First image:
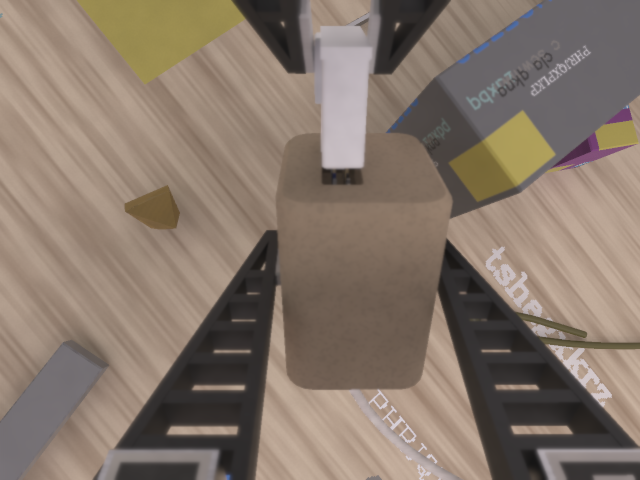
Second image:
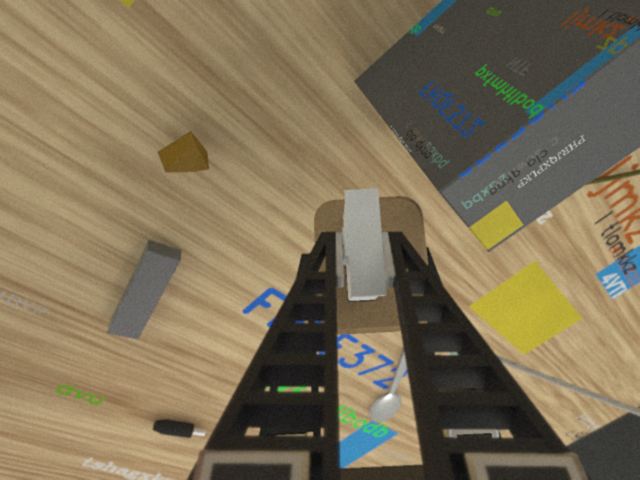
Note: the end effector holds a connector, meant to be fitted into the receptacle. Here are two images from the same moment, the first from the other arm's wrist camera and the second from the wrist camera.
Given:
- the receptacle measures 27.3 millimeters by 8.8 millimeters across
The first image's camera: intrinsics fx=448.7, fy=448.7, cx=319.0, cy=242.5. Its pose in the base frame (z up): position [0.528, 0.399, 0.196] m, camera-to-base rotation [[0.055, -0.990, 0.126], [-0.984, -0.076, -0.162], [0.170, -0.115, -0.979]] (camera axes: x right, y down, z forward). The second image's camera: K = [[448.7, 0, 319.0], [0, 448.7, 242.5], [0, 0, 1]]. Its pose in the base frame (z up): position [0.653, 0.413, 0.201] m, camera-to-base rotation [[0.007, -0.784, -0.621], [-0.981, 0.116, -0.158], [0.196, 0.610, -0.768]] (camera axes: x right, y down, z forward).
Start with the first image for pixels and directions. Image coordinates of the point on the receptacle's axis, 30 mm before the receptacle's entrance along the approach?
(343, 16)

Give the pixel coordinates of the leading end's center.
(340, 145)

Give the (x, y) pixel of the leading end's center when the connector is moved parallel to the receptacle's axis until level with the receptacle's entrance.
(339, 160)

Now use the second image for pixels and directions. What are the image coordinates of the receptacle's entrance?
(358, 258)

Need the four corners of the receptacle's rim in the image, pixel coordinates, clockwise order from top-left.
(342, 218), (369, 216), (375, 300), (347, 302)

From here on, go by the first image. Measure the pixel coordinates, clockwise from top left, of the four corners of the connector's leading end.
(321, 126), (355, 126), (363, 168), (321, 168)

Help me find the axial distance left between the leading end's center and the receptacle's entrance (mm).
3.5

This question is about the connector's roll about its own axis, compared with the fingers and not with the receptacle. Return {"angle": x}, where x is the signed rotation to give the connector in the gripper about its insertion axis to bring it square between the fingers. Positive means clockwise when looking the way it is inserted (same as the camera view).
{"angle": 3}

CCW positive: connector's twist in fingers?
+3°

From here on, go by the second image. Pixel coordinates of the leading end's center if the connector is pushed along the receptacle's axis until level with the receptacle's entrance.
(358, 258)

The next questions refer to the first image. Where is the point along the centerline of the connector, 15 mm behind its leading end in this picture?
(341, 76)

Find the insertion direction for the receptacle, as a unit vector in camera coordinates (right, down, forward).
[0.00, 0.84, 0.54]

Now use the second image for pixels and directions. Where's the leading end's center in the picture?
(359, 256)

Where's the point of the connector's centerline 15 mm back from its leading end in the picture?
(362, 247)

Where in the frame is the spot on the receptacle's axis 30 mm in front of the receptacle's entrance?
(366, 238)

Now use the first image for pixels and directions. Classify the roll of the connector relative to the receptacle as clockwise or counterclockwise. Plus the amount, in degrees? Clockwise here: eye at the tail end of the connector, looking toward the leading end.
0°

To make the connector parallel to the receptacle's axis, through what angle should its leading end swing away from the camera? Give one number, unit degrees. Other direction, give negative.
0

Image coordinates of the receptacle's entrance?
(340, 160)
